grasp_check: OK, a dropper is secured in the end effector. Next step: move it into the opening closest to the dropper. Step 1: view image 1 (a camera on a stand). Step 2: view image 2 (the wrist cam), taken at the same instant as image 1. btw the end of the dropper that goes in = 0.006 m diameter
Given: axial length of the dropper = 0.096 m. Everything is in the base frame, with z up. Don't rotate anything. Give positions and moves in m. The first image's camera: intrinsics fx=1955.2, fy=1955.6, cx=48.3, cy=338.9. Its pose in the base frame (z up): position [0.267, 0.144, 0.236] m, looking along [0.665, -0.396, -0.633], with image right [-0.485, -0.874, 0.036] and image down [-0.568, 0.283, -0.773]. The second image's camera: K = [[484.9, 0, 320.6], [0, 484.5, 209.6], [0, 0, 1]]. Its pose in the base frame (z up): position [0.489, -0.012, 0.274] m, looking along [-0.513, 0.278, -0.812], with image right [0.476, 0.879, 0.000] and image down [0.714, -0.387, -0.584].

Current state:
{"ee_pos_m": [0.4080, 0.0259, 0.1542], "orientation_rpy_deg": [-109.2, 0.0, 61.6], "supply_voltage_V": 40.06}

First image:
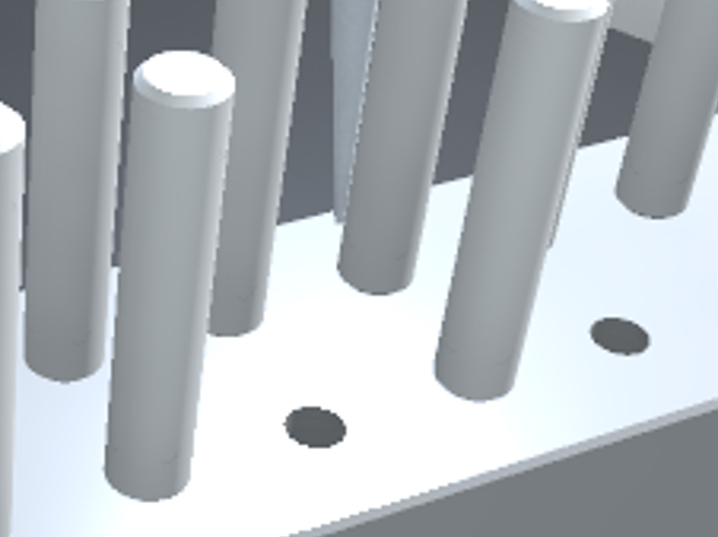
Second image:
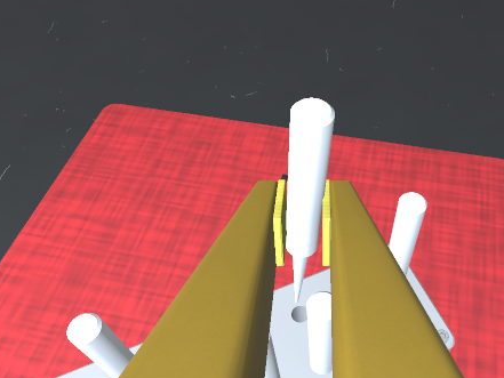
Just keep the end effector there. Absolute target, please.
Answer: [0.4080, 0.0259, 0.1542]
